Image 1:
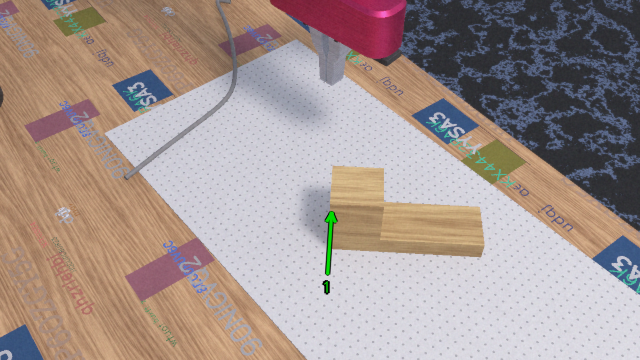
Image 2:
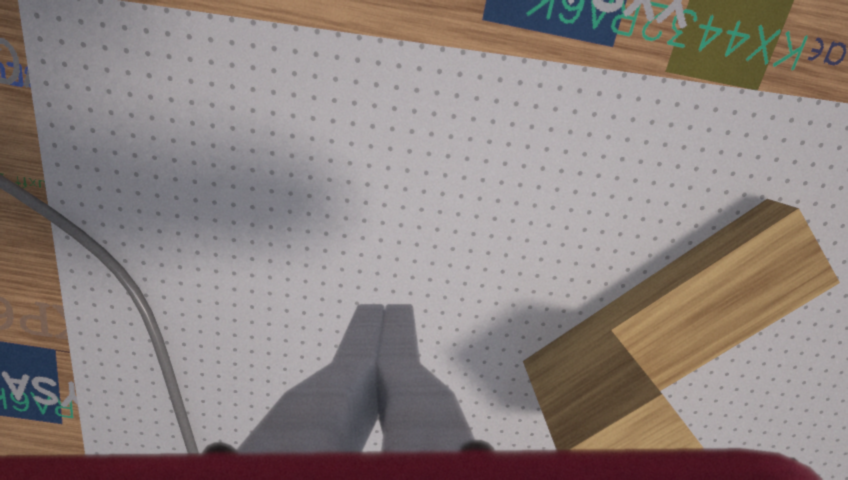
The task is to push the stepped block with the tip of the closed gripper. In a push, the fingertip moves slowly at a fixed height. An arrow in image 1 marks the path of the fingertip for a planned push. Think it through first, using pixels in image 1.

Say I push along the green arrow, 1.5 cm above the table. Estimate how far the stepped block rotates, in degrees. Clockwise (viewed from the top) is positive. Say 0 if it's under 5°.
Center of mass: [383, 216]
Path: [327, 273] to [331, 213]
Looking along the push, its line passes 4.4 cm left of the center of mass.
Pushing on the left turns it clockwise.
Answer: 29
